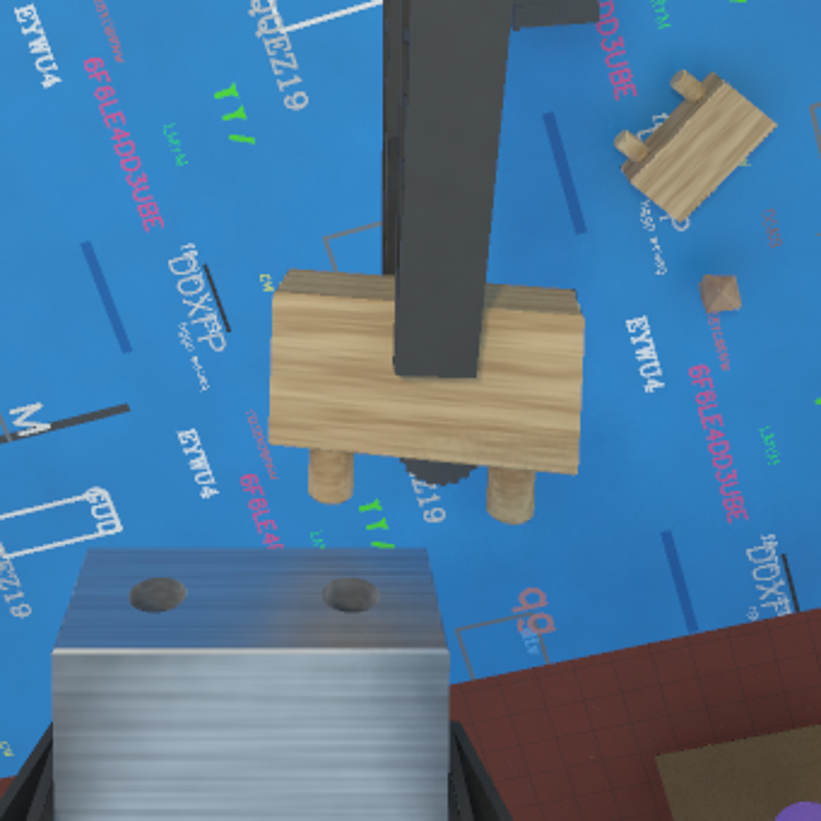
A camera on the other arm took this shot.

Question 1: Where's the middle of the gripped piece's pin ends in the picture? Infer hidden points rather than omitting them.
[418, 504]

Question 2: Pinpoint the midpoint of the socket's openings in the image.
[254, 594]

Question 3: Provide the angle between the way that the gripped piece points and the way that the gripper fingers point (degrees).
0

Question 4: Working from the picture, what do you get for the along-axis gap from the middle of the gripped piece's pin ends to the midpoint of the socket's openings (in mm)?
6.1

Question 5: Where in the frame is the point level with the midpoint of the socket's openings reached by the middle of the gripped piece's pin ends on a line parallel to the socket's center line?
[418, 544]

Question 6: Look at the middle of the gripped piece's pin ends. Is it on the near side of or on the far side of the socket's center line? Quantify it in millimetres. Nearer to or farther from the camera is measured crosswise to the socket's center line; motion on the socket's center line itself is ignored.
13.1 mm to the far side

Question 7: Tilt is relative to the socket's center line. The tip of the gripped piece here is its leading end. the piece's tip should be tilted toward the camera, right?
no

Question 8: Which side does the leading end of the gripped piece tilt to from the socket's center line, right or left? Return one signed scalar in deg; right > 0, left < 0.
-2

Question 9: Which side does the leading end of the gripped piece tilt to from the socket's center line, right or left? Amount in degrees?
2° left

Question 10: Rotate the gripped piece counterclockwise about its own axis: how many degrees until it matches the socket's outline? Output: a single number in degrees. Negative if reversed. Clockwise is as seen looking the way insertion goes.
+9

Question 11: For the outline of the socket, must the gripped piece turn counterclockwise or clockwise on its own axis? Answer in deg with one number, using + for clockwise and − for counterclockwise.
-9

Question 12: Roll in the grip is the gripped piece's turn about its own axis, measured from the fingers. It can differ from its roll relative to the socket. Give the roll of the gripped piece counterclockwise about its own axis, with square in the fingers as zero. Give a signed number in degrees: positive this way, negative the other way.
-9

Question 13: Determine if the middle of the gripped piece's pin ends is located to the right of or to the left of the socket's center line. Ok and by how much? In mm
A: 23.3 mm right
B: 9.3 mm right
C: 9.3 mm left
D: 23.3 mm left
A

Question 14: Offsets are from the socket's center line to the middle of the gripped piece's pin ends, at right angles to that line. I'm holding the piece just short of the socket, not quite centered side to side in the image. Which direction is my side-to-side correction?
Leftward.
